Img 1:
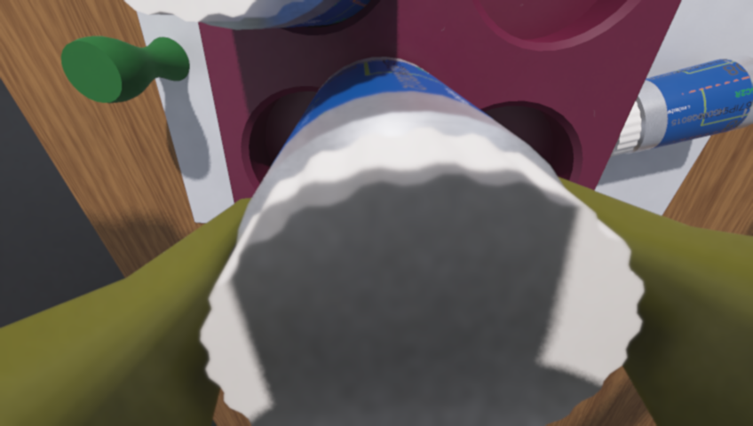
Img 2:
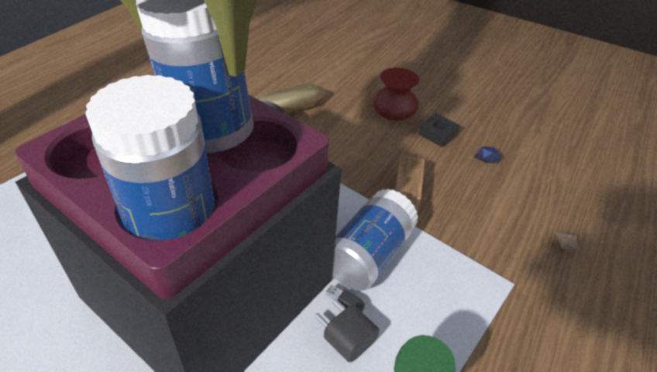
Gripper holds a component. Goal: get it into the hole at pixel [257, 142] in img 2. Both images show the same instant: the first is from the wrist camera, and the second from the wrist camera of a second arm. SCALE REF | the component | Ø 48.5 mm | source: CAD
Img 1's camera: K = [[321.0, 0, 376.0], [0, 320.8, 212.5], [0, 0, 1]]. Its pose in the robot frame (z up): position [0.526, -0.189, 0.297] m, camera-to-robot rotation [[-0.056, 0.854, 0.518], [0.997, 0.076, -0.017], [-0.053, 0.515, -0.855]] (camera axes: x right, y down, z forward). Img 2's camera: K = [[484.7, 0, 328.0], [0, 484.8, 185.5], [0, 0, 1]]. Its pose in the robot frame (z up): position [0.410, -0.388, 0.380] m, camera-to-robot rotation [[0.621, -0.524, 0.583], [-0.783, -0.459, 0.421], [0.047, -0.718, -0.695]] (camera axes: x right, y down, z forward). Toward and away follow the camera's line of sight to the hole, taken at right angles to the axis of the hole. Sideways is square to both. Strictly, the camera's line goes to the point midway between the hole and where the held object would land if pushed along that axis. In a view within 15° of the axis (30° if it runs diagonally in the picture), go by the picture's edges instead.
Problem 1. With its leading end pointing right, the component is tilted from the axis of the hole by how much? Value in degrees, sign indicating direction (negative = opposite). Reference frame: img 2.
4.2
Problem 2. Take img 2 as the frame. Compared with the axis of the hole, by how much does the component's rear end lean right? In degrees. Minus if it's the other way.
-4.2
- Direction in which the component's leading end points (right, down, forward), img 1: [-0.05, -0.51, 0.86]
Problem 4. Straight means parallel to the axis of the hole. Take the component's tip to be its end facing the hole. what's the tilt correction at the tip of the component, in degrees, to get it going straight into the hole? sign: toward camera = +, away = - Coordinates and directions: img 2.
-3.8°
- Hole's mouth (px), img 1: x=314, y=164
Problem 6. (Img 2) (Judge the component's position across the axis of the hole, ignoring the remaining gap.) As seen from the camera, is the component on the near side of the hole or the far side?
far
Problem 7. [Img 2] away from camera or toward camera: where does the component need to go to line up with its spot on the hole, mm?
toward camera, 9 mm
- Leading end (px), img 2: x=214, y=131
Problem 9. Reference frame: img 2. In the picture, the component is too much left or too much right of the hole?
Too much left
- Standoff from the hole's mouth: 4 mm
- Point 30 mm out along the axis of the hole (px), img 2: x=254, y=101
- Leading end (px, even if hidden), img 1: x=380, y=137
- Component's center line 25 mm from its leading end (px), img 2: x=206, y=96
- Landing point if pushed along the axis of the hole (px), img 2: x=215, y=136
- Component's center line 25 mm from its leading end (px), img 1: x=385, y=165
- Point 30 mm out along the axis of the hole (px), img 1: x=291, y=204
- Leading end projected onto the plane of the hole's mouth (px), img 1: x=380, y=133
